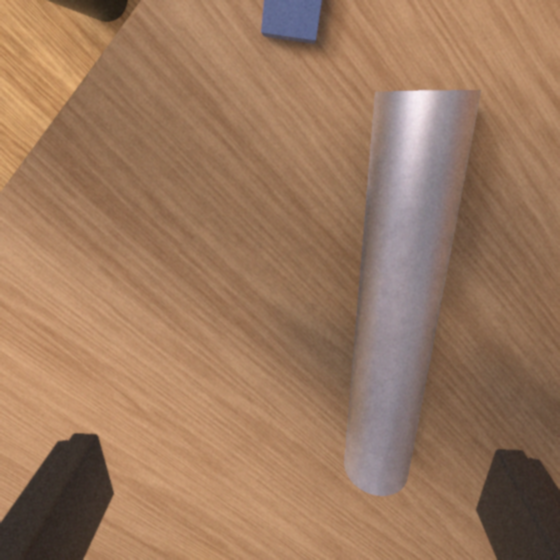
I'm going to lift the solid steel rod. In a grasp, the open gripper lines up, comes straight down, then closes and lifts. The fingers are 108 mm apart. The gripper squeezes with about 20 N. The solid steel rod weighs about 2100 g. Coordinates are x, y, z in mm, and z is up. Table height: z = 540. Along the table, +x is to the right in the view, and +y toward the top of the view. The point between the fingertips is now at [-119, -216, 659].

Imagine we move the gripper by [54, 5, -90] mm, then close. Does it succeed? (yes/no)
no

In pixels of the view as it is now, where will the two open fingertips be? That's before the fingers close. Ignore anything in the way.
[296, 304] and [521, 310]

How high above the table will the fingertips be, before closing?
29 mm

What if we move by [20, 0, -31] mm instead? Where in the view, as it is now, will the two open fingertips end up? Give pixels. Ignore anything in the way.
[200, 394] and [505, 404]

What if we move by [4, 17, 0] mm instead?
[111, 422] and [515, 437]
